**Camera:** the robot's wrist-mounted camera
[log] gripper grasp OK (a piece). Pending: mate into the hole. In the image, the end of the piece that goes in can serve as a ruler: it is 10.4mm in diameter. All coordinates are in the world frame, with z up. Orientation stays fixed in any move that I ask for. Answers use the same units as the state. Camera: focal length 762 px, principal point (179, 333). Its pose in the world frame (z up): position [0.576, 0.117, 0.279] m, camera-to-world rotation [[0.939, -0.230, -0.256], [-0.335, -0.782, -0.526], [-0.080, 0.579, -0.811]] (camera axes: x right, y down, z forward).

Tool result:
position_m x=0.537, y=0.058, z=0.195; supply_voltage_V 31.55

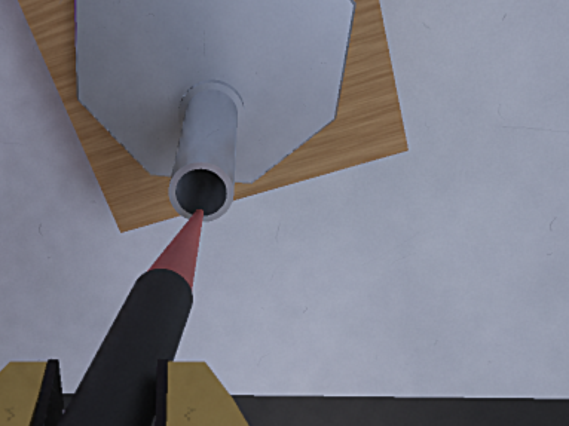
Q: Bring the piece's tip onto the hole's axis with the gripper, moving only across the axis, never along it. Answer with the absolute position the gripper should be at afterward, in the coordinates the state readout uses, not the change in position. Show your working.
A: Now at x=0.537, y=0.058, z=0.195
Move by x=0.002, y=0.005, z=0.000
x: 0.537 + 0.002 = 0.539
y: 0.058 + 0.005 = 0.063
z: 0.195 + 0.000 = 0.195
So: x=0.539, y=0.063, z=0.195
